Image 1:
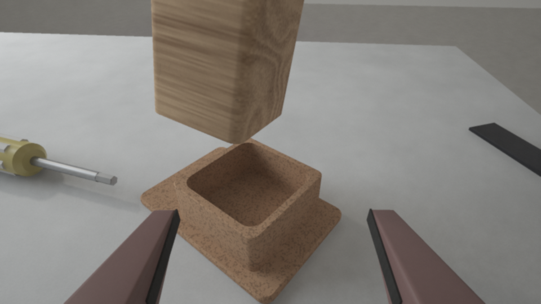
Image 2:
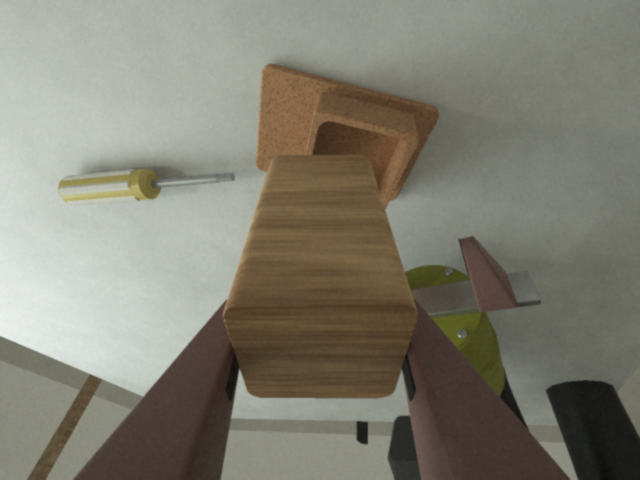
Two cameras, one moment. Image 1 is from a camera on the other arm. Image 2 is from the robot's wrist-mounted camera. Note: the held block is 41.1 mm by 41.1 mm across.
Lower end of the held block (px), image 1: (222, 111)
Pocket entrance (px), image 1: (249, 177)
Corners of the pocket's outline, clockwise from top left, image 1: (180, 182), (247, 140), (315, 173), (252, 231)
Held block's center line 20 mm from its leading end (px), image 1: (226, 65)
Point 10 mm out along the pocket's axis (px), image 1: (248, 160)
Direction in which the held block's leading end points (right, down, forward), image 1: [-0.16, 0.84, 0.51]
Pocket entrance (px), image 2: (352, 169)
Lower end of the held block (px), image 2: (320, 199)
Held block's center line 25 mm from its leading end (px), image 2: (320, 233)
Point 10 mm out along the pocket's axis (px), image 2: (352, 181)
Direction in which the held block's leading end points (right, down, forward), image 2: [0.01, -0.62, 0.79]
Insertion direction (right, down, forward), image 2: [0.11, -0.73, 0.67]
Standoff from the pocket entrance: 29.5 mm
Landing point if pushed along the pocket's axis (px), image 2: (326, 162)
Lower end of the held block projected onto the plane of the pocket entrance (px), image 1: (228, 165)

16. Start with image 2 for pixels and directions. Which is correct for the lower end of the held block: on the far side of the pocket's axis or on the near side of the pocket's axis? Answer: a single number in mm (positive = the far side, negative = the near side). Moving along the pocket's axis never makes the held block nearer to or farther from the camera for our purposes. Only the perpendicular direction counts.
-2.7

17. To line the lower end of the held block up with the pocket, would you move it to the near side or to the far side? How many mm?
2.7 mm to the far side

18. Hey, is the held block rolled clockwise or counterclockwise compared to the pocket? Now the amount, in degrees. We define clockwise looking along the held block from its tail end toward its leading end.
13° counterclockwise

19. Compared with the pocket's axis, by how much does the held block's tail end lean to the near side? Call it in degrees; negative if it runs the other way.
+9

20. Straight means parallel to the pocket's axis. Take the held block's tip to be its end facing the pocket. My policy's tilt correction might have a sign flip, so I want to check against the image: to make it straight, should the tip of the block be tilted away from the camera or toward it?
The tip should be tilted toward the camera.

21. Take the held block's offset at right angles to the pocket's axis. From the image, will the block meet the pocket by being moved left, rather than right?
No

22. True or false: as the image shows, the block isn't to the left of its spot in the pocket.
False

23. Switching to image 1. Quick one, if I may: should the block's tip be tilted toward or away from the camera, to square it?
Away

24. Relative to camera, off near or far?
Far
